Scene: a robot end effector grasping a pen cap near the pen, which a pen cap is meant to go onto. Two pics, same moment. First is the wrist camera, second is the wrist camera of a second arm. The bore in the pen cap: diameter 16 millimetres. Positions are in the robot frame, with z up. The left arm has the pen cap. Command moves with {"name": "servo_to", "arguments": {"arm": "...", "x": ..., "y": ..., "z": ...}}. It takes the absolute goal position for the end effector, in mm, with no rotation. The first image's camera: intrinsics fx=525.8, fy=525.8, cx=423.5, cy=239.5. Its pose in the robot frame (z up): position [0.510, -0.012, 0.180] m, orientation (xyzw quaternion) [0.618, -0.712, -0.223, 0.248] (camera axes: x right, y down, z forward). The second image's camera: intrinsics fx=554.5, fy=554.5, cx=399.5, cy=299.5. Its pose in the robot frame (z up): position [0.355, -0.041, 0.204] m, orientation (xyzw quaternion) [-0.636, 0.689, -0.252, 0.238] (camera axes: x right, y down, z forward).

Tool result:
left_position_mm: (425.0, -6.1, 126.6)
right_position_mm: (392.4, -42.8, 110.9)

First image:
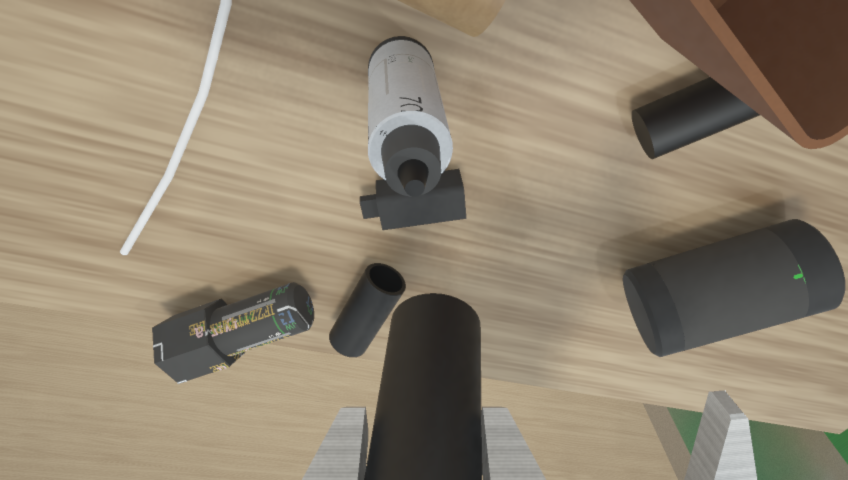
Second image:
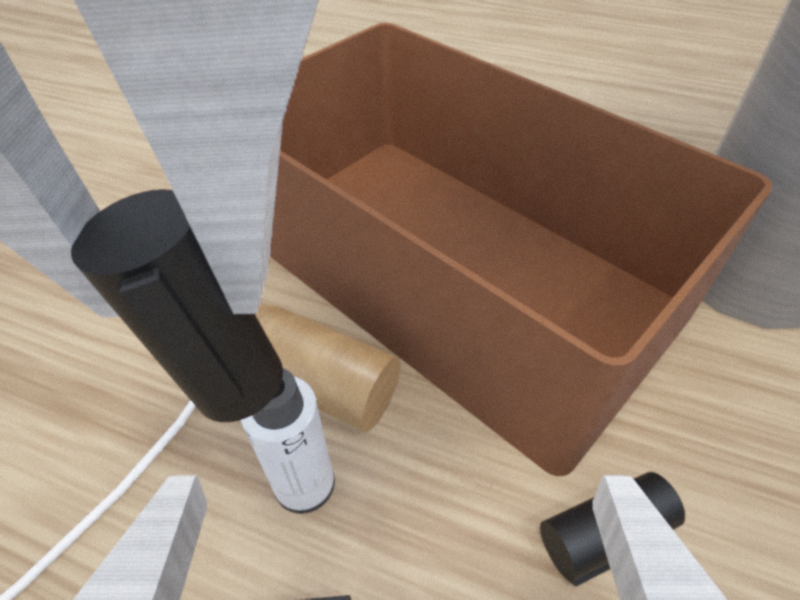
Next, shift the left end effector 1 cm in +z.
{"name": "servo_to", "arguments": {"arm": "left", "x": 425.0, "y": -6.1, "z": 136.6}}

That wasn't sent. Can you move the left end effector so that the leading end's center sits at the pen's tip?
{"name": "servo_to", "arguments": {"arm": "left", "x": 444.1, "y": -5.5, "z": 100.6}}
